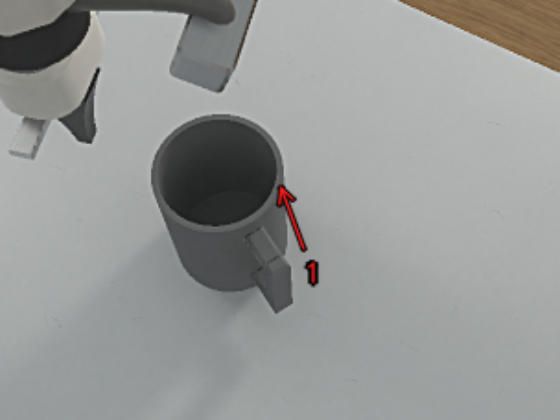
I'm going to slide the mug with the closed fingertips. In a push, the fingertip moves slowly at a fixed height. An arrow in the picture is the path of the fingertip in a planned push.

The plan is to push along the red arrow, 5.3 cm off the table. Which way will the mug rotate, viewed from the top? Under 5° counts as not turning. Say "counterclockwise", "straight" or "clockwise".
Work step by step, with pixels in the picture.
The push goes from [303, 249] to [281, 188].
In the picture, it goes mostly up.
The center of mass is at [231, 220]. Projected to the push's height, it's at [230, 212].
The push's line passes right of the center of mass.
Pushing up, right of the center of mass, turns it counterclockwise.
Answer: counterclockwise
